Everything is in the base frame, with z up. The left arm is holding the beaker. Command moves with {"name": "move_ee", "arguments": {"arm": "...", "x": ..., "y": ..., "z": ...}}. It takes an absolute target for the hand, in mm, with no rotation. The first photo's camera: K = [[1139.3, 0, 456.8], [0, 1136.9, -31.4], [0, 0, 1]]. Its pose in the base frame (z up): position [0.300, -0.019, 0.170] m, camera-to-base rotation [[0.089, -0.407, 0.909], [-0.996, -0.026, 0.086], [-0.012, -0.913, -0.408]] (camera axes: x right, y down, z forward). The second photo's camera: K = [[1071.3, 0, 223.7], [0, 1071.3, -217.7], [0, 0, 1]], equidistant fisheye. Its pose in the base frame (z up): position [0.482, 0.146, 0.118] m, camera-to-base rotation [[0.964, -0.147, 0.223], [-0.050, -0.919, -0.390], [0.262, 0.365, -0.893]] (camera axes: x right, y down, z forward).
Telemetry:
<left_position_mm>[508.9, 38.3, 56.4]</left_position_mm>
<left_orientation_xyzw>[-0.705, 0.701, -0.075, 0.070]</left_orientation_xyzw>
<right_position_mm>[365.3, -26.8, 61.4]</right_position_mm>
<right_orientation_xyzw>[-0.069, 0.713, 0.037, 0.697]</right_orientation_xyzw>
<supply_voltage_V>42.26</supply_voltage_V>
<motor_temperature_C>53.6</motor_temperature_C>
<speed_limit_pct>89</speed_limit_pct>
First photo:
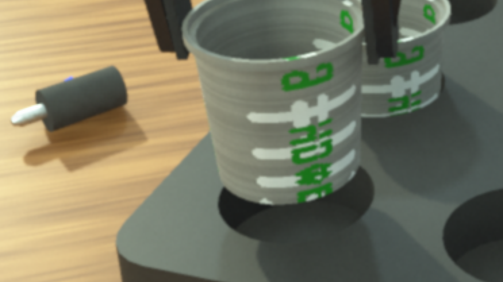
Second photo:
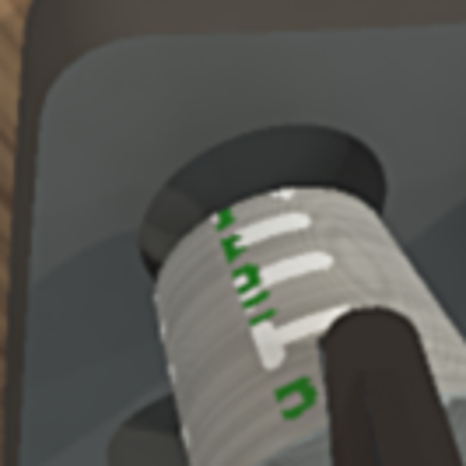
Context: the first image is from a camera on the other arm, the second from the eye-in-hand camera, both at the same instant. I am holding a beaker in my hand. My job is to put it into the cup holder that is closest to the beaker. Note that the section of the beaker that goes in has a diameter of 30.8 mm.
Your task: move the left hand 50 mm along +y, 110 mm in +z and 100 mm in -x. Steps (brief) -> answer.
Now at [508.9, 38.3, 56.4]
Move by [-100.0, 50.0, 110.0]
x: 508.9 - 100.0 = 408.9
y: 38.3 + 50.0 = 88.3
z: 56.4 + 110.0 = 166.4
Answer: {"name": "move_ee", "arguments": {"arm": "left", "x": 408.9, "y": 88.3, "z": 166.4}}
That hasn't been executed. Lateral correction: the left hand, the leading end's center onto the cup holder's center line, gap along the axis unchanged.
{"name": "move_ee", "arguments": {"arm": "left", "x": 511.0, "y": 38.0, "z": 56.4}}
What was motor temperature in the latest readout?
53.6 C
